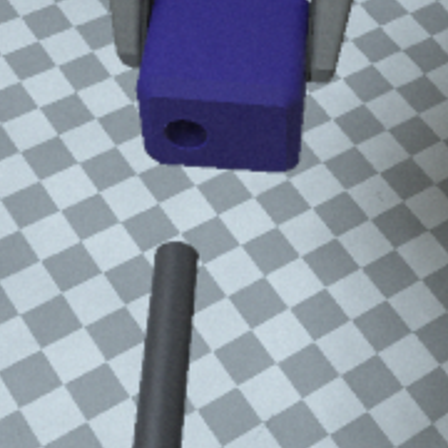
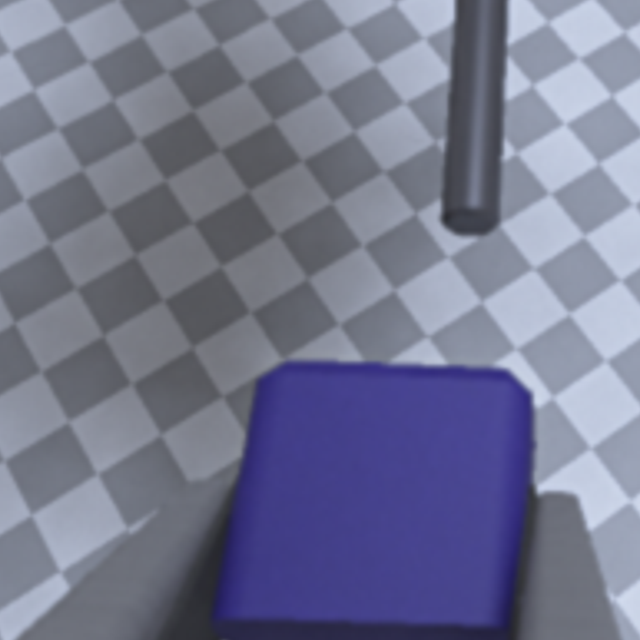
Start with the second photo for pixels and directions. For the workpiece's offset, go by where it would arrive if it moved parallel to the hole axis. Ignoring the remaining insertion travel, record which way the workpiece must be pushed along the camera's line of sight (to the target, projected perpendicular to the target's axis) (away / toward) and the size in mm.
Toward, 2.8 mm
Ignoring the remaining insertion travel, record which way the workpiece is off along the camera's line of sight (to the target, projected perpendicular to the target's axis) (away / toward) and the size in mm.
Away, 2.8 mm
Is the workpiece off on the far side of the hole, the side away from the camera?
Yes
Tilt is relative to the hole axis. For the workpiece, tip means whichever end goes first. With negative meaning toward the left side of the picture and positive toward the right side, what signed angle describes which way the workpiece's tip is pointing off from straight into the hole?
+3°
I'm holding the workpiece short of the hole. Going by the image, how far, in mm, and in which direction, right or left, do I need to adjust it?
0.8 mm, right
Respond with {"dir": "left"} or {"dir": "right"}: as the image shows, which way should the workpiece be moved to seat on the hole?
{"dir": "right"}
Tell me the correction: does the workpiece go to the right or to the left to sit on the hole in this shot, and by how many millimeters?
To the right, 0.8 millimeters
